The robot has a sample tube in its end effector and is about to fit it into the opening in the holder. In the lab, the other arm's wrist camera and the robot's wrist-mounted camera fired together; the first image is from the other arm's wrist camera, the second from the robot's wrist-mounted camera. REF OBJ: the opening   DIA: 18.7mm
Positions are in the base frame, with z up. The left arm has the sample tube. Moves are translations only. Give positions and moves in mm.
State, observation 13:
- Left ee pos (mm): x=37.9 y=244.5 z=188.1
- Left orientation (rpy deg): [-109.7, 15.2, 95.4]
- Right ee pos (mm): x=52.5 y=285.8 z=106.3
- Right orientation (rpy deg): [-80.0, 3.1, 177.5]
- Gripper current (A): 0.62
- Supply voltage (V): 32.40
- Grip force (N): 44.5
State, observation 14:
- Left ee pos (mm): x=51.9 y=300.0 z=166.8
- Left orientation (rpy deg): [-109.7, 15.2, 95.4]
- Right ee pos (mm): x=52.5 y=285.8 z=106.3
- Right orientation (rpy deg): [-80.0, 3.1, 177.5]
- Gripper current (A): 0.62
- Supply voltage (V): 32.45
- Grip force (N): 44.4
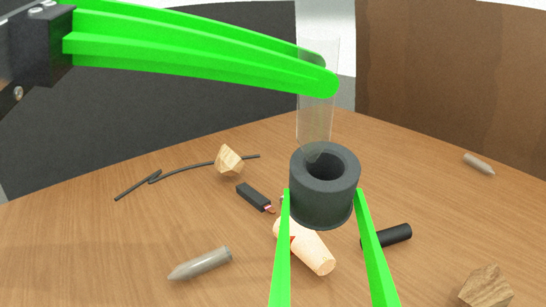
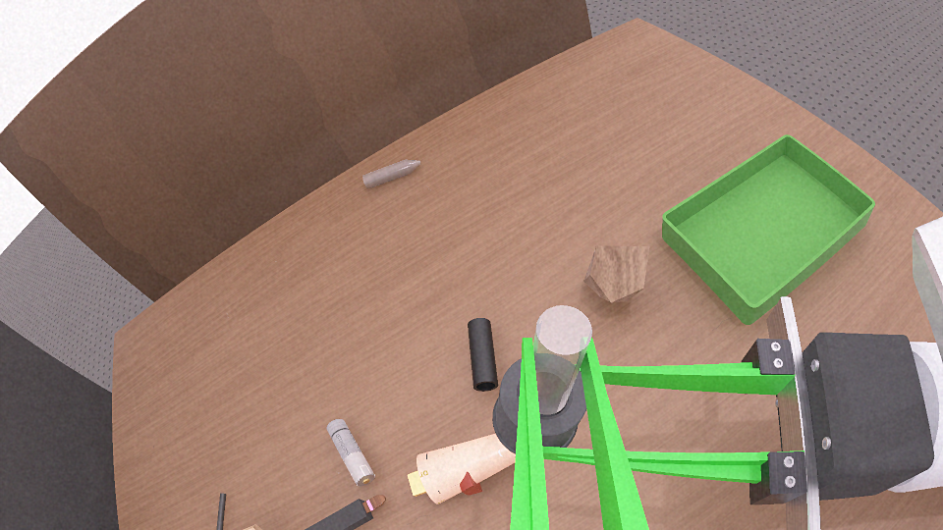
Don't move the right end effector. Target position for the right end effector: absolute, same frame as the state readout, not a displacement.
x=52.5 y=285.8 z=106.3
